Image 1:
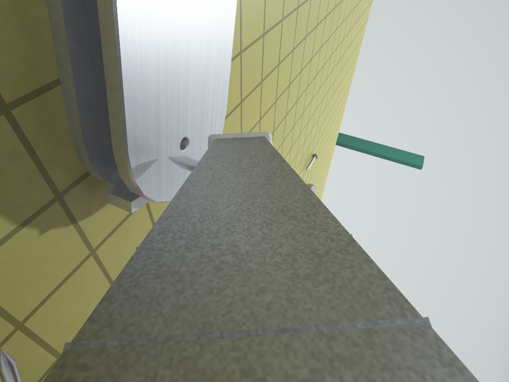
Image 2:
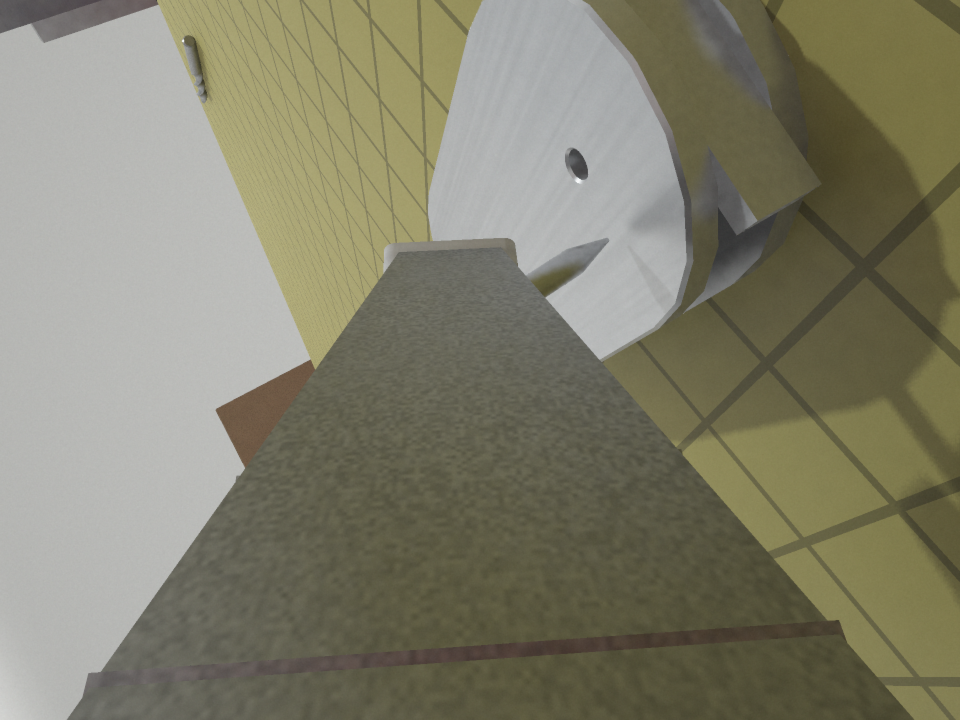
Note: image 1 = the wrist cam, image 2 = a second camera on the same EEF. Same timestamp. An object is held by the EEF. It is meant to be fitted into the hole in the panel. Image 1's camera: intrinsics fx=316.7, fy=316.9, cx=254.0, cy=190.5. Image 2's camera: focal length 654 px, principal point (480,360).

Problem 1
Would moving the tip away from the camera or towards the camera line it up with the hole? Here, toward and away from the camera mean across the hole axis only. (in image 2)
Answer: away

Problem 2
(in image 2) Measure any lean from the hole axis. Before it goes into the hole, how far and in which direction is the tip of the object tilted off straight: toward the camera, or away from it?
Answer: 4° toward the camera
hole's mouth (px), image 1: (184,144)
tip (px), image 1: (167,157)
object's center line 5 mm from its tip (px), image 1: (186,163)
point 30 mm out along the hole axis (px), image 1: (304,184)
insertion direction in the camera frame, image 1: [-0.90, -0.33, 0.29]
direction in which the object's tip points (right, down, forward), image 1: [-0.88, -0.28, 0.38]
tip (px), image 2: (607,239)
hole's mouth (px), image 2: (576,165)
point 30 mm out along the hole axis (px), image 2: (305,299)
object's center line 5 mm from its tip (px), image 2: (568,265)
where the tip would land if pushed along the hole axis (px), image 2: (618,233)
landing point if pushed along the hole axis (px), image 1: (162,155)

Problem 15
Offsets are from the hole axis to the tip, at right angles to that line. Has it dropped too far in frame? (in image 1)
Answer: Yes

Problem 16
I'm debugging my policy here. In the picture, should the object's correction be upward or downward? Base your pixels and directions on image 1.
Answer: Upward
